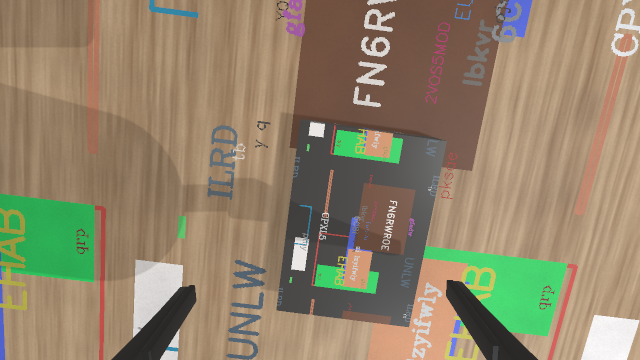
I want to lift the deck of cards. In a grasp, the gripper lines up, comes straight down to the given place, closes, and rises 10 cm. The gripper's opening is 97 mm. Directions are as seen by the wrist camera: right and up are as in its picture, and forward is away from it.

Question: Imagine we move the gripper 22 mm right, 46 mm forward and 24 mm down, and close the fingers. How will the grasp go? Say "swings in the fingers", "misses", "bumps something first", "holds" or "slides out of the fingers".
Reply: slides out of the fingers
